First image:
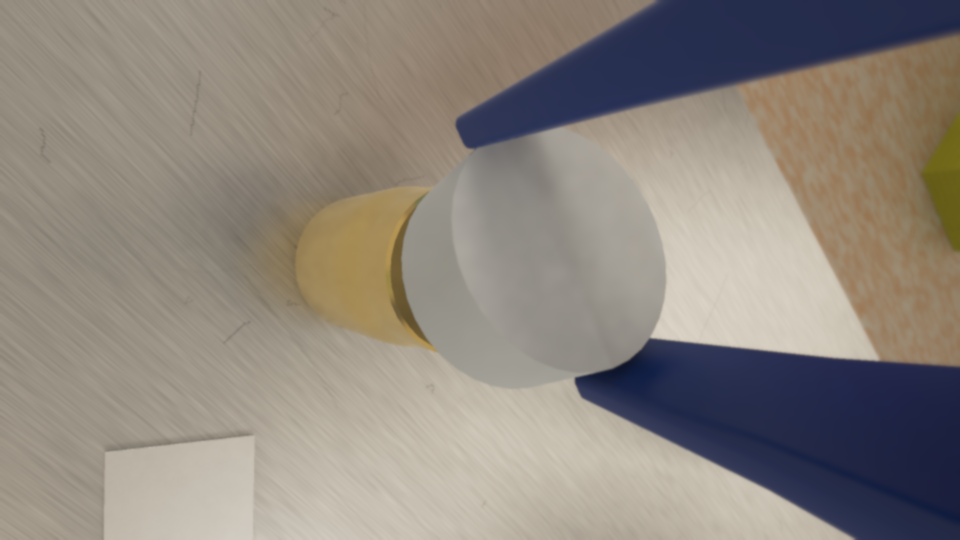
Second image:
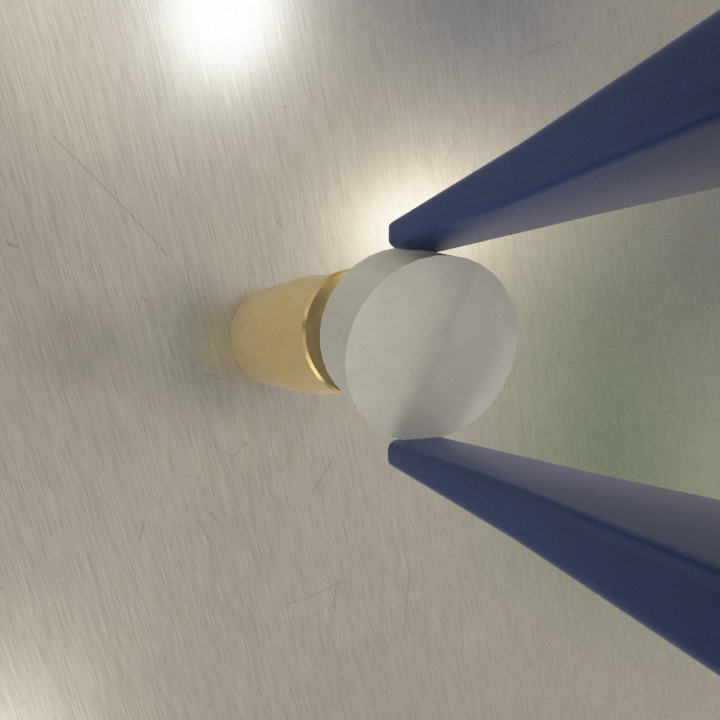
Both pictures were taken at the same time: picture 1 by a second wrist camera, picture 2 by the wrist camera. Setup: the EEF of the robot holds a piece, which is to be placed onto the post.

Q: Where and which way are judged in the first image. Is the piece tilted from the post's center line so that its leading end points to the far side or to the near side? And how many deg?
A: far side, 1 degree
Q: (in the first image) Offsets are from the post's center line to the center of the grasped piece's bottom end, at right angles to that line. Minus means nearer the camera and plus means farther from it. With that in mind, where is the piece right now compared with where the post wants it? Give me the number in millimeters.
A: -1 mm
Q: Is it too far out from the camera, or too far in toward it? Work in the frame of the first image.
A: Too far in toward the camera, 1 mm.
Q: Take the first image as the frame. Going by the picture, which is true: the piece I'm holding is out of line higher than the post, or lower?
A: lower
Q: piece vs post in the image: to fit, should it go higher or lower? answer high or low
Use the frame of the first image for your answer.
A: high
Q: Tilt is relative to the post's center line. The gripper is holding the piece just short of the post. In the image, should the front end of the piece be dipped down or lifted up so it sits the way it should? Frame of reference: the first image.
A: up
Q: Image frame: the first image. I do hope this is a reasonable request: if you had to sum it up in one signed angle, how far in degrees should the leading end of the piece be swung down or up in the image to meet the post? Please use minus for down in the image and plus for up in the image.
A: +18°
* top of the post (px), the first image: (469, 269)
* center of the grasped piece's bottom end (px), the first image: (506, 275)
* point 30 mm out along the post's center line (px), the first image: (540, 273)
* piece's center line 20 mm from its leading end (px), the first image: (560, 246)
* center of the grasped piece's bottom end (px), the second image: (399, 331)
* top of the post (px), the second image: (362, 333)
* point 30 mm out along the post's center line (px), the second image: (418, 330)
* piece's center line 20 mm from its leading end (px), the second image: (431, 350)
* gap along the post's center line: 19 mm
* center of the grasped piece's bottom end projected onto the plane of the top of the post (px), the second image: (366, 333)
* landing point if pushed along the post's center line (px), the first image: (464, 272)
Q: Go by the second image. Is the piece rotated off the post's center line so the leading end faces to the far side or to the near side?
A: far side
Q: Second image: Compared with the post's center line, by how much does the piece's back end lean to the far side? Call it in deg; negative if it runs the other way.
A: -10
